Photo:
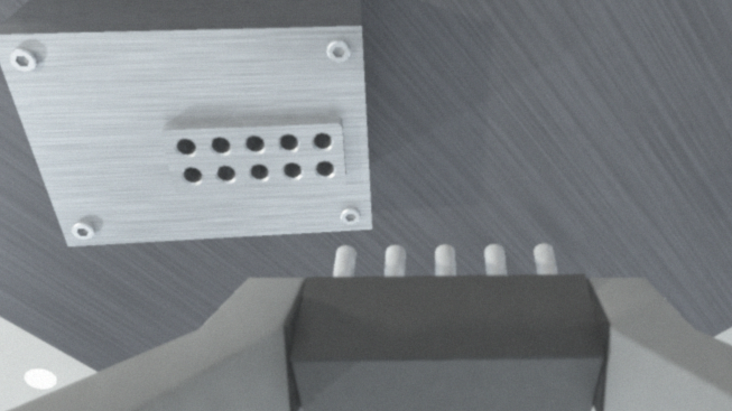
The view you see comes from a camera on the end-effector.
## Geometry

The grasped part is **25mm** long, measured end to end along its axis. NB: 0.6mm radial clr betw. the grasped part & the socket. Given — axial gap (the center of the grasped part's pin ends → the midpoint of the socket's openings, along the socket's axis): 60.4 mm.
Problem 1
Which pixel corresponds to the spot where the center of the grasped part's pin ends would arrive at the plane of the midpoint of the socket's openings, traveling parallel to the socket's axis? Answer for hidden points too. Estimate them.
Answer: (415, 103)

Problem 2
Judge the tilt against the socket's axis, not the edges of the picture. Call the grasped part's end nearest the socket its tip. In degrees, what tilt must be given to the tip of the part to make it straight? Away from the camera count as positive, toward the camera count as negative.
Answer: +5°

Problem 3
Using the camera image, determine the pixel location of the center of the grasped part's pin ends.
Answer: (445, 269)

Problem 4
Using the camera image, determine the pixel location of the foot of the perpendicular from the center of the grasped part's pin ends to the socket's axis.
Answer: (220, 343)

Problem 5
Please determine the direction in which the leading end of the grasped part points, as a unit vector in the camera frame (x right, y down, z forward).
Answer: [-0.02, -0.62, 0.78]

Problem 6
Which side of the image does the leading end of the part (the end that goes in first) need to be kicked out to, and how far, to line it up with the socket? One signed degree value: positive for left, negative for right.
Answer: 6°

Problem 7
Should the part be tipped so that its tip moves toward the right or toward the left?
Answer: Its tip should move toward the left.

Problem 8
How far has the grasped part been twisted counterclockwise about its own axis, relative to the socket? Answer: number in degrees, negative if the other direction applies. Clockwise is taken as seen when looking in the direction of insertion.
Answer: 1

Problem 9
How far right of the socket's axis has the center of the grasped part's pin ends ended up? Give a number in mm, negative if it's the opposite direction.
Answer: 37.1

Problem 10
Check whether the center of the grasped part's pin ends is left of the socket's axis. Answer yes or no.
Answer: No

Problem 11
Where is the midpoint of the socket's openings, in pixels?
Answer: (257, 159)

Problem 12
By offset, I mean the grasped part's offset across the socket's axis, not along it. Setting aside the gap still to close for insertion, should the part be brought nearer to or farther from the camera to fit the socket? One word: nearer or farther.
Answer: farther

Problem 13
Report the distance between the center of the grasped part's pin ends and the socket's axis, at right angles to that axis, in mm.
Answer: 40.8
